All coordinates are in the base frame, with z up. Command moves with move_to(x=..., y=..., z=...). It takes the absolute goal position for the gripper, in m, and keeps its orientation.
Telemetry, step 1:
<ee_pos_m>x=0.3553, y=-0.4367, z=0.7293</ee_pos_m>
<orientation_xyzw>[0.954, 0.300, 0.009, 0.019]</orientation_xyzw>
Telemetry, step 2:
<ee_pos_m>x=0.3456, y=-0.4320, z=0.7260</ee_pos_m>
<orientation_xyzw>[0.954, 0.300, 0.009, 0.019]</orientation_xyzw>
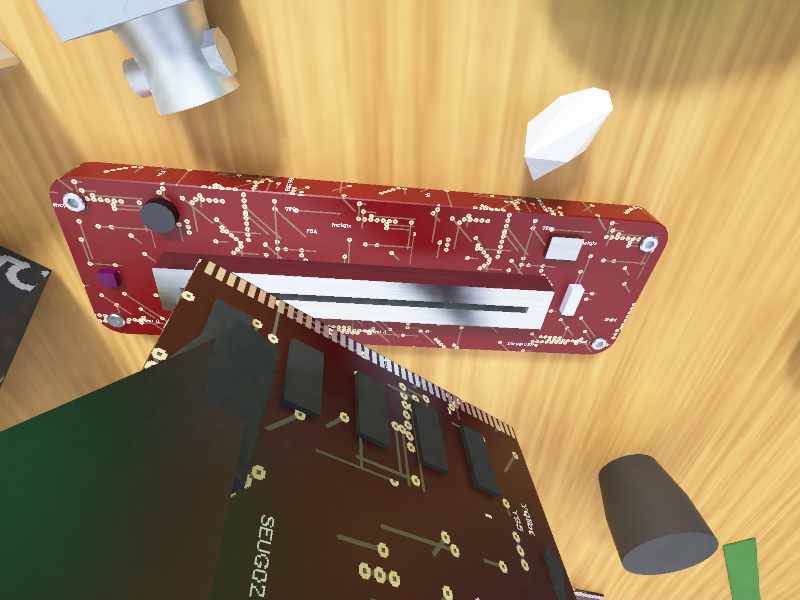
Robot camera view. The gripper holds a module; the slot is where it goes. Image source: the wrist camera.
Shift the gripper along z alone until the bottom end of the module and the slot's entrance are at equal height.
move_to(x=0.3456, y=-0.4320, z=0.7089)
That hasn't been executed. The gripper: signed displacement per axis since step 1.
x=-0.0097, y=0.0047, z=-0.0033
